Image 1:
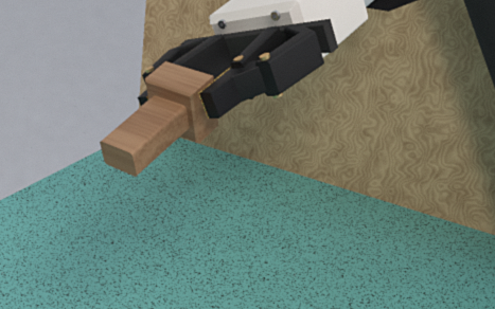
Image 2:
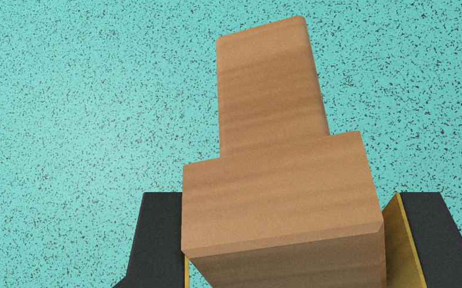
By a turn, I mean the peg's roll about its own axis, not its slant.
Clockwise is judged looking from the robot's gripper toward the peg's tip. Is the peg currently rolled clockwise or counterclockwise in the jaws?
counterclockwise
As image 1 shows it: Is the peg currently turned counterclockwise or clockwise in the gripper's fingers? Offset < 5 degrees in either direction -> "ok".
clockwise
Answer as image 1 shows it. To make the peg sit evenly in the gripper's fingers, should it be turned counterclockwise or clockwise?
counterclockwise
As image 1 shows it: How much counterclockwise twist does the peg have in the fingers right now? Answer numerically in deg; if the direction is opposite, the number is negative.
-20.0
